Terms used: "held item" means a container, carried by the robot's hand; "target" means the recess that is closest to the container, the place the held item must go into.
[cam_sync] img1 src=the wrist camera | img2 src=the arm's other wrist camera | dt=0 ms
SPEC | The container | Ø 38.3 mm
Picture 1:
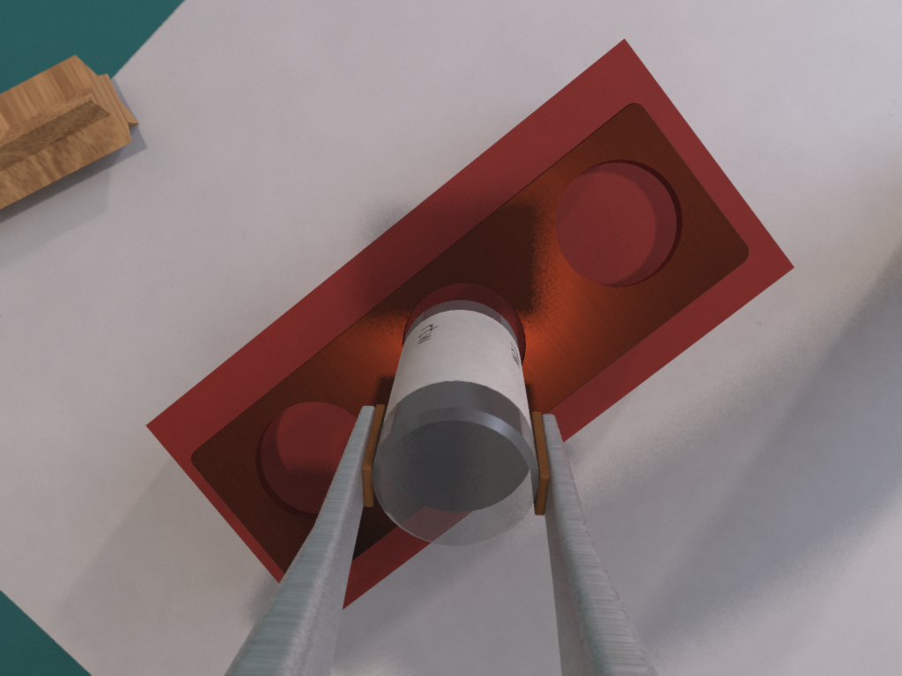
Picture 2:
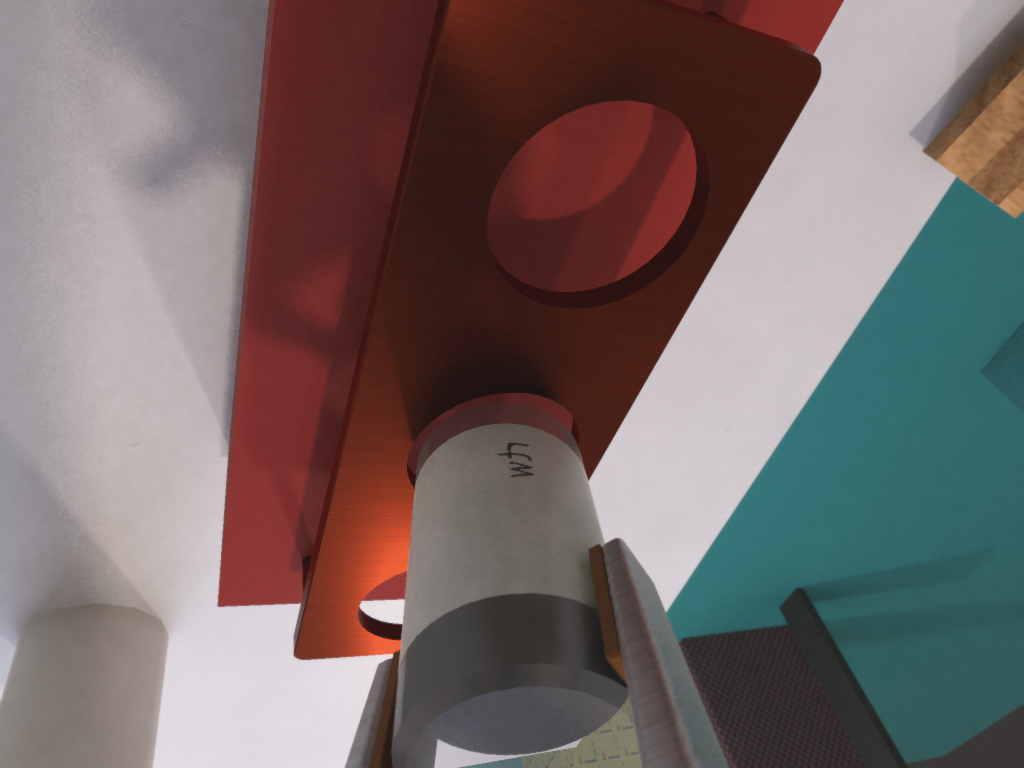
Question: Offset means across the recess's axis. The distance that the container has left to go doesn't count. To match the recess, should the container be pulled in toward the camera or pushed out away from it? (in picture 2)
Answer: Pushed out

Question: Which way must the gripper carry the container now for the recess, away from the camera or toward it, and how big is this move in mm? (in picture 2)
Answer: Away from the camera, 1.9 mm.
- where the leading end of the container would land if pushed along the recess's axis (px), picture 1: [460, 350]

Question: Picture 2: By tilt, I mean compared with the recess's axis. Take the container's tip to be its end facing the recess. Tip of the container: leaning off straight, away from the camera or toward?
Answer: Away

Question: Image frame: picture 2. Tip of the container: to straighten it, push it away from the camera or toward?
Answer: Toward
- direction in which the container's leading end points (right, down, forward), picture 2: [-0.07, -0.48, 0.87]
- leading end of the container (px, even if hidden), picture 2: [499, 468]
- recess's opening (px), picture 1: [463, 345]
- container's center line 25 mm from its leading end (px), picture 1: [459, 386]
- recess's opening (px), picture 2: [495, 456]
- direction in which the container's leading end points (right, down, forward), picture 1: [0.03, -0.39, 0.92]
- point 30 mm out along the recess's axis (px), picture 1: [464, 356]
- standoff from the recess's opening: 5.4 mm

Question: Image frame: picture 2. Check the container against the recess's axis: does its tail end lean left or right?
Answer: left
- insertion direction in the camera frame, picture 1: [0.02, -0.09, 1.00]
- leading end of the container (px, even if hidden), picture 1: [460, 351]
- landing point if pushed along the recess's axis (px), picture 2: [494, 451]

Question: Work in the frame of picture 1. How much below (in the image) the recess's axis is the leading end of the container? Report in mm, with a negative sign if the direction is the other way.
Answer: 1.7

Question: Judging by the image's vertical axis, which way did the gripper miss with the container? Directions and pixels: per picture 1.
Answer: Down
